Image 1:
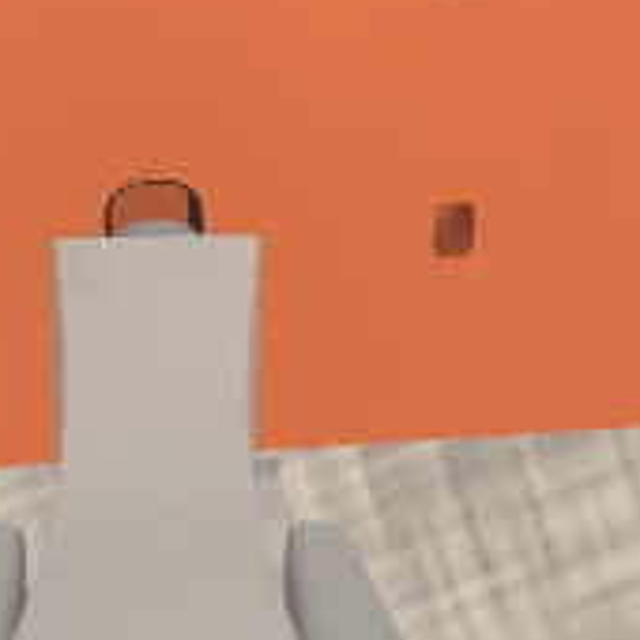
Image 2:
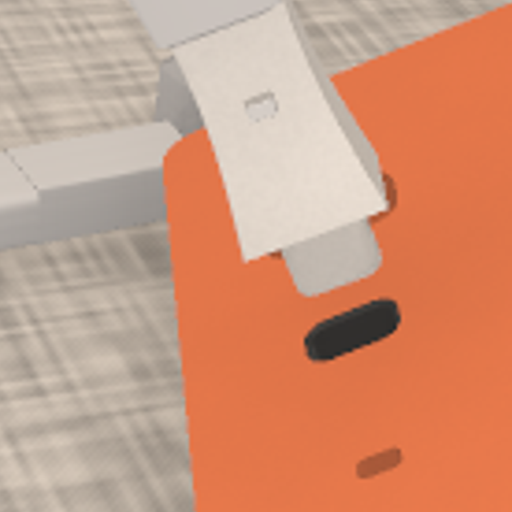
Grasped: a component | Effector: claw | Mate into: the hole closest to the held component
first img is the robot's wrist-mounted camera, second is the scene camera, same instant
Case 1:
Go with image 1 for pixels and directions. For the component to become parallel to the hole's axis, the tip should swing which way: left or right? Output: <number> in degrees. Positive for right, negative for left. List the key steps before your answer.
Tip at (157, 277)
30 mm back along its center line: (156, 540)
If it were straight, that would be at (201, 551)
The difference has a component of 42.8 px left
At about 17.21 px/mm, that's 42.8 / 17.21 = 2.5 mm
Its rear end leans asin(2.5 / 30) = 5° that way, so its tip points right
Answer: -5

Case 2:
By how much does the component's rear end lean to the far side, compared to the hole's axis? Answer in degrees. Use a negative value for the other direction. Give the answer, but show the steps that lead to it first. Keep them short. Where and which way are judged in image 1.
If it were straight, the component would be seen about 32° from end-on
It's seen about 30° from end-on
Its rear end leans 32 - 30 = 2° to the near side, so its tip points to the far side
Answer: -2

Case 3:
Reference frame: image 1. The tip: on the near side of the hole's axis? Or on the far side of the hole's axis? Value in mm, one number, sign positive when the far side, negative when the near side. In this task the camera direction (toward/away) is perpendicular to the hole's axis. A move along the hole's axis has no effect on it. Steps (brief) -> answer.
Image 1: tip at (157, 277), hole at (153, 244)
Image 2: tip at (340, 272), hole at (352, 330)
Let g be the gap along the axis, d the offset away from image 1's camera, and s the offset to the right in image 1
s ≈ -0.1 mm
In image 1 it looks 2.5 mm out along the axis: 0.51 g + 0.86 d = 2.5
In image 2 it looks 6.3 mm out along the axis: 0.83 g - 0.56 s = 6.3
Solving: g = 7.5 mm, d = -1.6 mm
Answer: -1.6
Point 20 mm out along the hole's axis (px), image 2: (285, 193)
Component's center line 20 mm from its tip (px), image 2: (275, 123)
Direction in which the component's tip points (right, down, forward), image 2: [0.36, 0.86, 0.36]
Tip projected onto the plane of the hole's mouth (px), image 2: (364, 323)
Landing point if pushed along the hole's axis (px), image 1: (149, 227)

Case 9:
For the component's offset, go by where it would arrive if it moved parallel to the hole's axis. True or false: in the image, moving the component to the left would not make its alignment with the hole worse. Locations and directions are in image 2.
True

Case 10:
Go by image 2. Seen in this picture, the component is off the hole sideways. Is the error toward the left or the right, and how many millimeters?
Toward the right, 1.6 mm
